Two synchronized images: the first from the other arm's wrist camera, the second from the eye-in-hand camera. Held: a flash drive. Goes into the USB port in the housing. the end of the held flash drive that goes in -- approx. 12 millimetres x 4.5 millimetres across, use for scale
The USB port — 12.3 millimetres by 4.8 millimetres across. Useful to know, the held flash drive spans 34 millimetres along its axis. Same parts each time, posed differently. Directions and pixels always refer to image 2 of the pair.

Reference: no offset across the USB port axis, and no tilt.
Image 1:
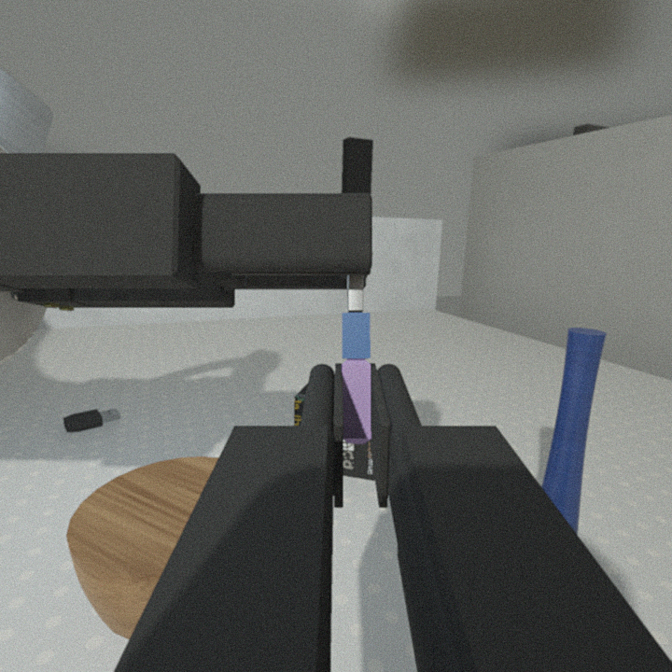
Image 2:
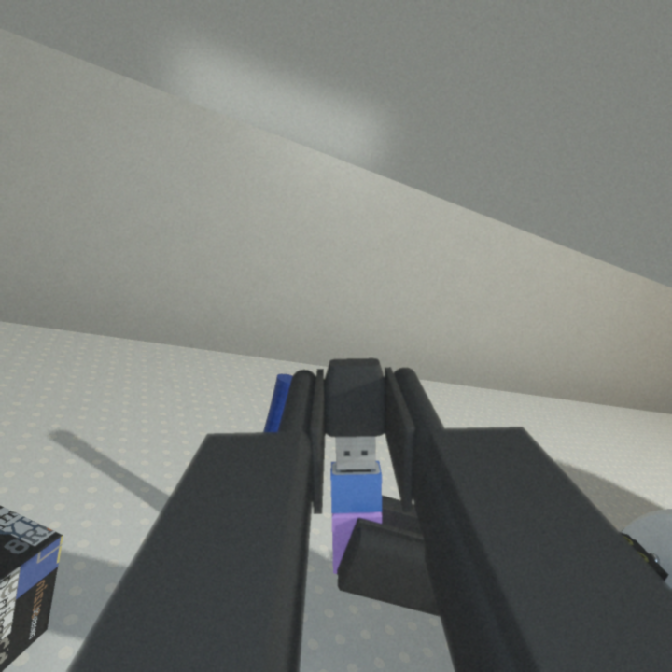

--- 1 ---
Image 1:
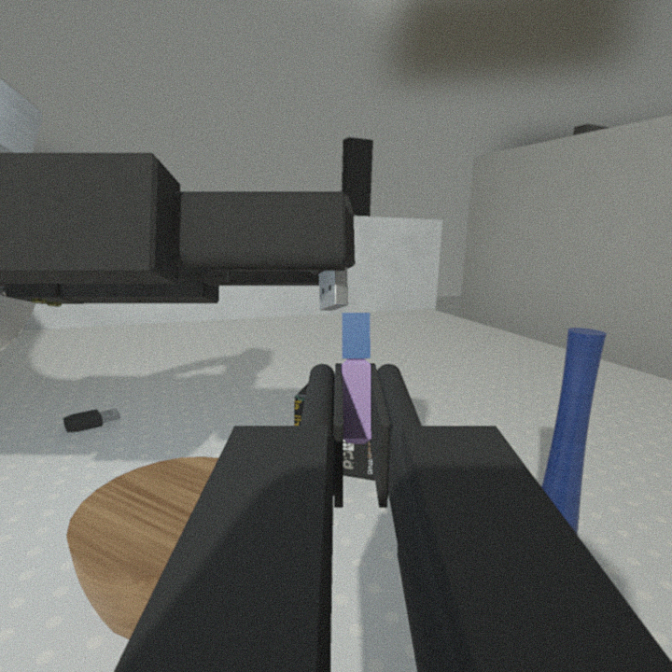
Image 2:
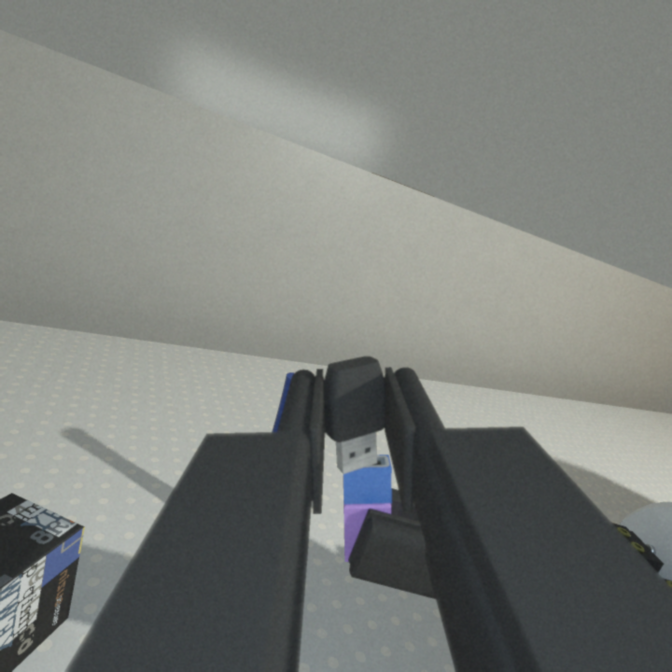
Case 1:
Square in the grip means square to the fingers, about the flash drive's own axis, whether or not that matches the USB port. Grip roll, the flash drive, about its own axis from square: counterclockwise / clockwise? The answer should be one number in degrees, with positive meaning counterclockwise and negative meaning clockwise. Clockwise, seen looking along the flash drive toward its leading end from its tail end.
26
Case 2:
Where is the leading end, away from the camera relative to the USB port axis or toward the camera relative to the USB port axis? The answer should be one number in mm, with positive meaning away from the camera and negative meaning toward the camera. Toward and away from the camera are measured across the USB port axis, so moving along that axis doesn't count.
-6.7
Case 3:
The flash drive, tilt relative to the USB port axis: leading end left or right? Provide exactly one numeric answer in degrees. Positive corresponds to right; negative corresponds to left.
1
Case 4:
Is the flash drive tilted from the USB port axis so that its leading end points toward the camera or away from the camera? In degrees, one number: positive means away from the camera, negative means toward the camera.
2
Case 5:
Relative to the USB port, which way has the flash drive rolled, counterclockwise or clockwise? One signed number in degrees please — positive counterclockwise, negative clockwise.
26
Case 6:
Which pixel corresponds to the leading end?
[357, 465]
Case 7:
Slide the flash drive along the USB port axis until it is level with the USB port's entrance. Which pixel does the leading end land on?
[357, 473]
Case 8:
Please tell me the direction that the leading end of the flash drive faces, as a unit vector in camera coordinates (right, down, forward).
[0.04, 0.96, 0.28]

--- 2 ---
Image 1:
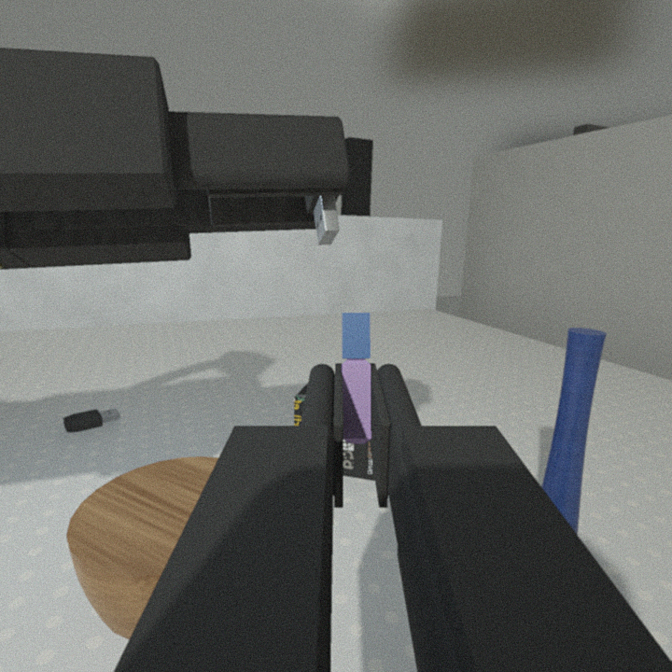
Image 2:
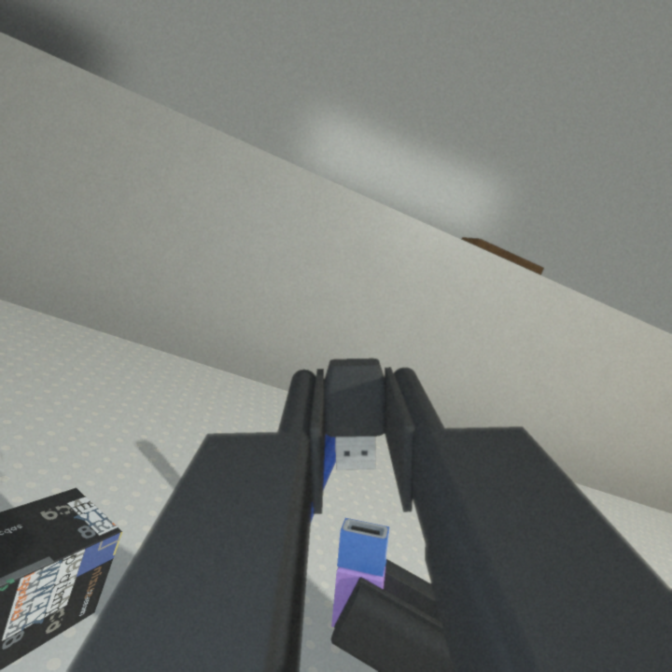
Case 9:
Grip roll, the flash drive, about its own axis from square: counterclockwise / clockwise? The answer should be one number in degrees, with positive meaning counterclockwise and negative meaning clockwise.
0
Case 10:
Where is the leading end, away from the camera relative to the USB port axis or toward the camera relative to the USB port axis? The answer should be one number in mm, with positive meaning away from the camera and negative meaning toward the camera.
-7.6
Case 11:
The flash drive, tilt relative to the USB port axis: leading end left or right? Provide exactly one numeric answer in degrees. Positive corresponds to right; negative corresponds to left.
5
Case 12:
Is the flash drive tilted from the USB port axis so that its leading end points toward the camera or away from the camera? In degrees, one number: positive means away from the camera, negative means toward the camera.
7
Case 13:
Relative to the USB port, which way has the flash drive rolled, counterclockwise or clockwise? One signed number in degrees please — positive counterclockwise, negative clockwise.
14
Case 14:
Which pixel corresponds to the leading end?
[355, 466]
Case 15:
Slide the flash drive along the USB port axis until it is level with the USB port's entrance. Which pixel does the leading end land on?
[348, 540]
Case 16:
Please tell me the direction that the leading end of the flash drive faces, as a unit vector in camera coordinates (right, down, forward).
[0.02, 0.97, 0.25]

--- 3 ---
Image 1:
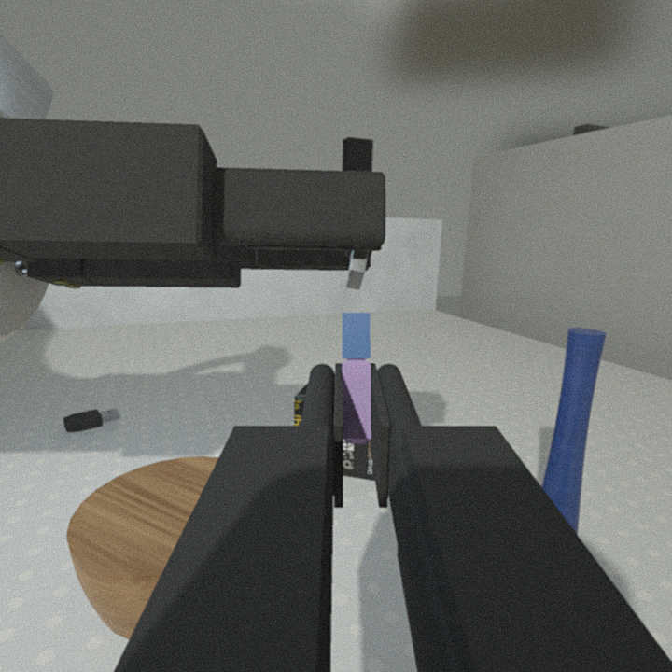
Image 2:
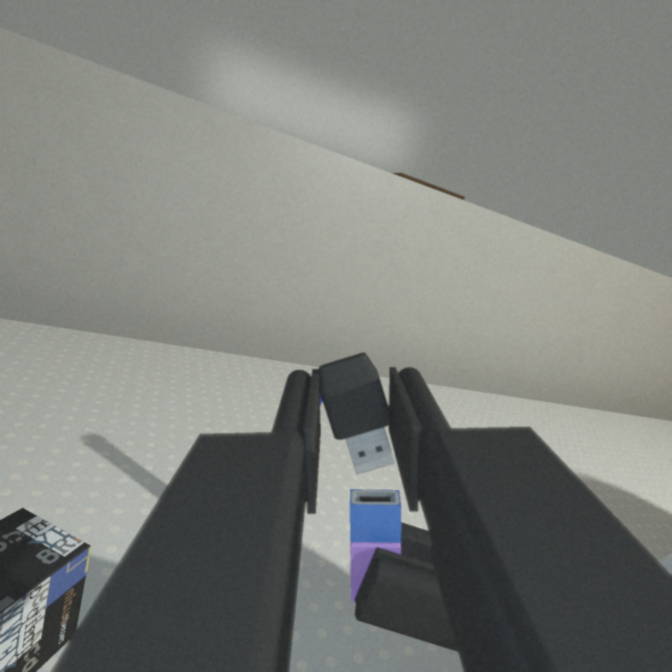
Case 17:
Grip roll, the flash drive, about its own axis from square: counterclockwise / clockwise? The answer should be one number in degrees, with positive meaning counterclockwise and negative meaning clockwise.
-1
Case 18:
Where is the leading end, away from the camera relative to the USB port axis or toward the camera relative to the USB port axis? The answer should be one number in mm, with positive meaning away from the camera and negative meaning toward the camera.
0.0
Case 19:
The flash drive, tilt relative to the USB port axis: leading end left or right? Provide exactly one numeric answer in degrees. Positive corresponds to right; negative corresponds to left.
17
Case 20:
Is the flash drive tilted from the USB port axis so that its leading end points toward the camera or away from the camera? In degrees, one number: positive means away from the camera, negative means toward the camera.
-8
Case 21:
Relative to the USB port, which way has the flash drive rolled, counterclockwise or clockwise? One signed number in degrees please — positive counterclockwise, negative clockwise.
4
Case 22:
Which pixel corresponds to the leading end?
[375, 466]
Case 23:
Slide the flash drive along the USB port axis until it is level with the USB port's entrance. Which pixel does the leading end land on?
[375, 497]
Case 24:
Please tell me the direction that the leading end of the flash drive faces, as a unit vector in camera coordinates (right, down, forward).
[0.30, 0.95, 0.08]

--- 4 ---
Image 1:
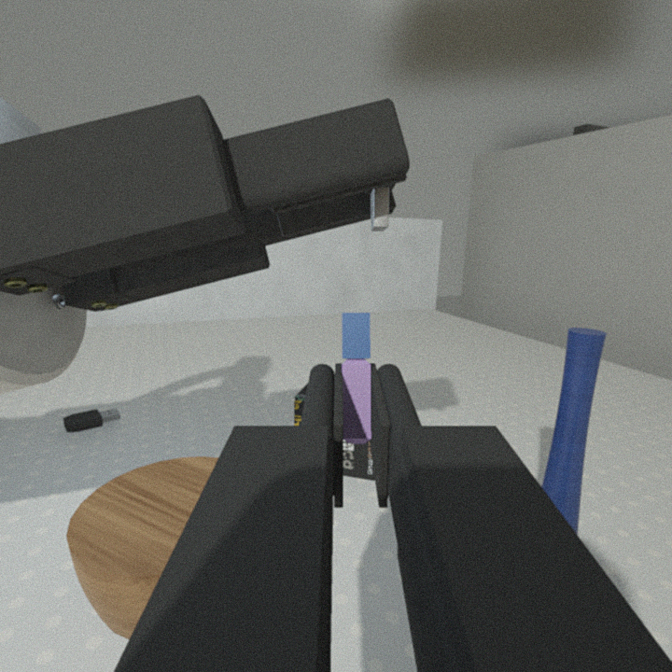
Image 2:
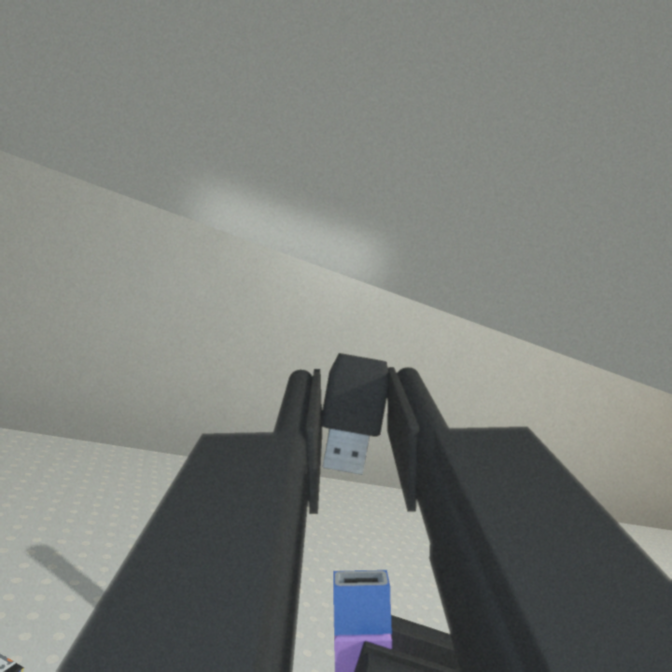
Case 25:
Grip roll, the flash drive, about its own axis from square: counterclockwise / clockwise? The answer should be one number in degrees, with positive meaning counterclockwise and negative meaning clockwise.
0
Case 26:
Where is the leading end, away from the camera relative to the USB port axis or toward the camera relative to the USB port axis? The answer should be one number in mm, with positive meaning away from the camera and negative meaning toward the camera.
7.8
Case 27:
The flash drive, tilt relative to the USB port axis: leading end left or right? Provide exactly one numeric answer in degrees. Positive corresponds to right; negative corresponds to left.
-11
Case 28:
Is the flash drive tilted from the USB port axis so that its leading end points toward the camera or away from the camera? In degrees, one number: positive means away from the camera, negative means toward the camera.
0
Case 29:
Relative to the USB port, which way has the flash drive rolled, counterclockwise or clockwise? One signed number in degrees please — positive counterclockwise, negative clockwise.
0
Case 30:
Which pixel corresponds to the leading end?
[342, 469]
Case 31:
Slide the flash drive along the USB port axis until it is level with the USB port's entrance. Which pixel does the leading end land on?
[344, 563]
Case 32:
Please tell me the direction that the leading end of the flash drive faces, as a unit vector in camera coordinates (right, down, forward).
[-0.18, 0.98, 0.01]

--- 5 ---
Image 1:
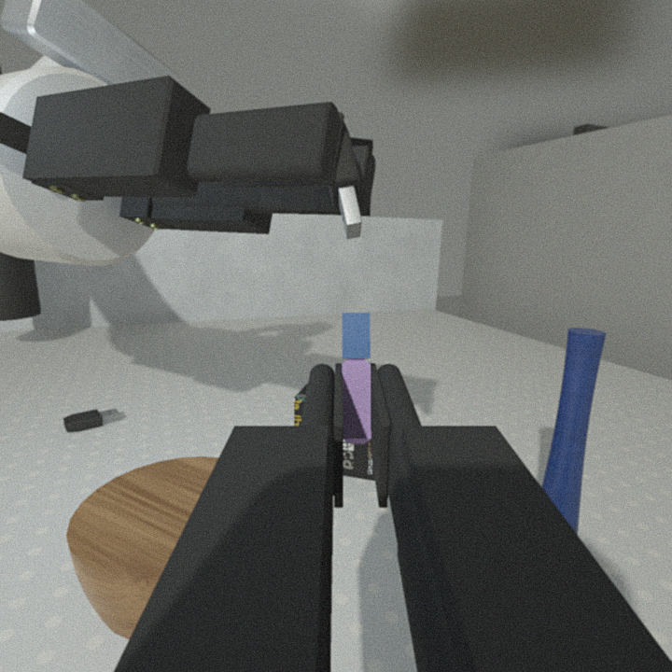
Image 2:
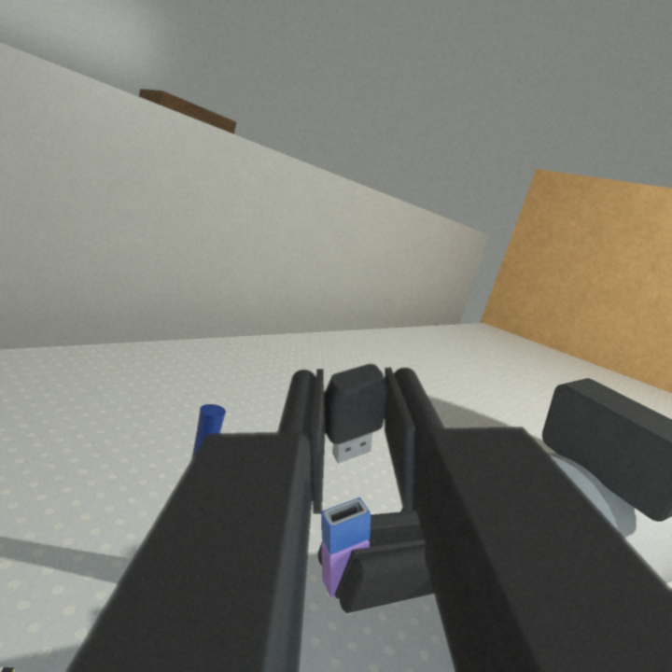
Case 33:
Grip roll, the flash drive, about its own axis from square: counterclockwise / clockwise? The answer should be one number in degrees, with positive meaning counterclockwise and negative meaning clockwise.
24
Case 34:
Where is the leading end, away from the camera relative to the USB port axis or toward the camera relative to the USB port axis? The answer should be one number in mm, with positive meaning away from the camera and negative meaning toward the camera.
0.5
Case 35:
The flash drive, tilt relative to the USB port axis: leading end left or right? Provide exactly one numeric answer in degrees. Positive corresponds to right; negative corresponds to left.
-2
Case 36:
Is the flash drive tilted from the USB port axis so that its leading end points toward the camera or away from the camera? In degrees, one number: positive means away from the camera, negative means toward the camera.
12
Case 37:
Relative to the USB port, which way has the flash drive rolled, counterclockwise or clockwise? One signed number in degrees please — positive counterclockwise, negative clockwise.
0
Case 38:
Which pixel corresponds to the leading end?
[351, 452]
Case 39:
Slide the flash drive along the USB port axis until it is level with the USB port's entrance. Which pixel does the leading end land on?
[350, 510]
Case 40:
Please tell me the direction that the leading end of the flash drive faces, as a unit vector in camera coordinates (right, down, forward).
[-0.03, 0.80, 0.60]
